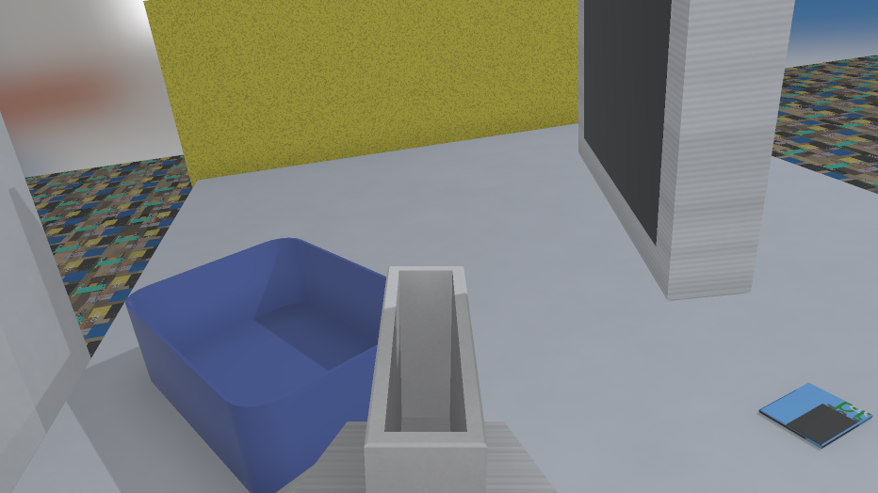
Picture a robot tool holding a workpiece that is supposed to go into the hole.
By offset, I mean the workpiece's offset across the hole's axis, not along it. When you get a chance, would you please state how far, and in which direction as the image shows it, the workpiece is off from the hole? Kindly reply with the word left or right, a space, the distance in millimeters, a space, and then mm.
right 32.6 mm
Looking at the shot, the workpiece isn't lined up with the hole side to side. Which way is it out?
Right
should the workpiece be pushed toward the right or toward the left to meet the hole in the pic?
toward the left
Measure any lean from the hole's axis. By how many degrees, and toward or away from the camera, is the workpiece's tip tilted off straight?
7 degrees, away from the camera.
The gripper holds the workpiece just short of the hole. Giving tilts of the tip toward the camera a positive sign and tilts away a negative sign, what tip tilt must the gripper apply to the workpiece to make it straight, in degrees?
+7°
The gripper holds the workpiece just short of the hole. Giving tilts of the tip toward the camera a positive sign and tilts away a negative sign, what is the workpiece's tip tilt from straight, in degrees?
-7°
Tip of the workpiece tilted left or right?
Right
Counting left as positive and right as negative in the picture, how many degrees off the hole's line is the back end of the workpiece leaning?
6°
